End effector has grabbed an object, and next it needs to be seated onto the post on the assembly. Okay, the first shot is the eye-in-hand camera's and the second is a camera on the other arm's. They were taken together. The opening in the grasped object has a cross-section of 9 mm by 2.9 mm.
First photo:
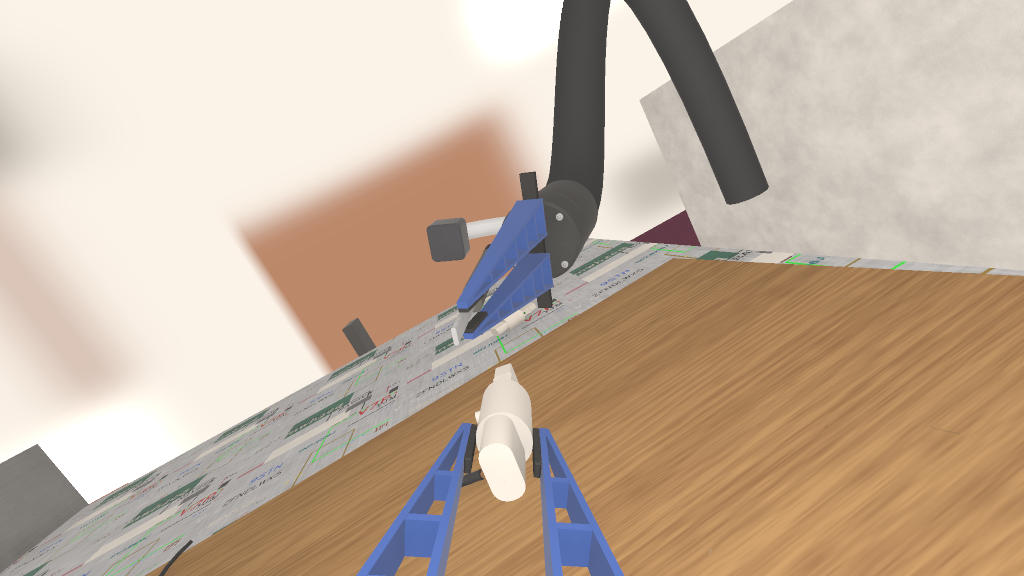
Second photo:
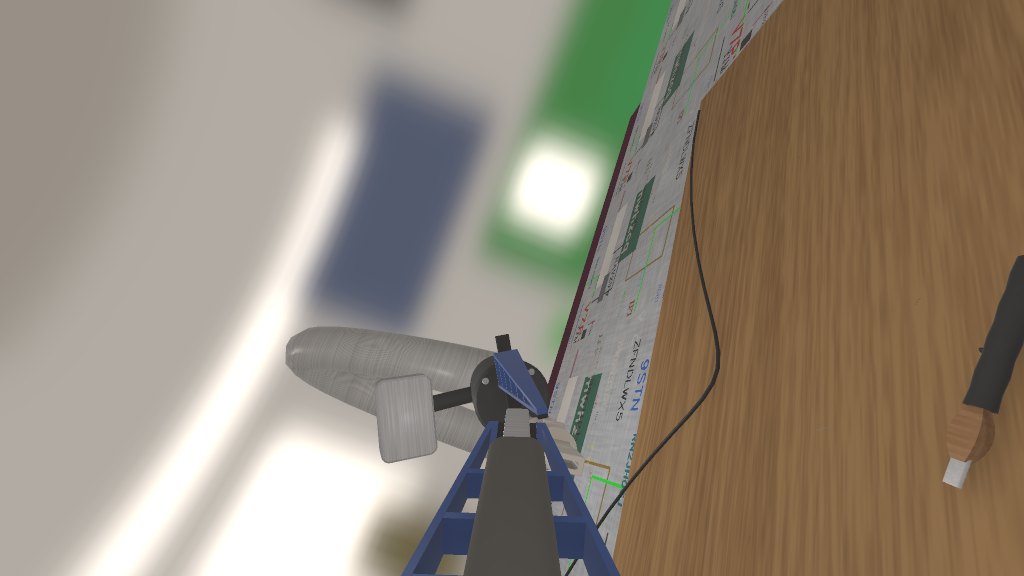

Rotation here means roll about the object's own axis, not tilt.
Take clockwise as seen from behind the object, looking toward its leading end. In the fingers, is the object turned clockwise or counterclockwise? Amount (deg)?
counterclockwise, 24.1°
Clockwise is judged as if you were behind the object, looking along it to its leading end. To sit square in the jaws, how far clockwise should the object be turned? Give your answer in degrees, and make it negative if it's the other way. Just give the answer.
24.1
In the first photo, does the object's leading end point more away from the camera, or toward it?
away
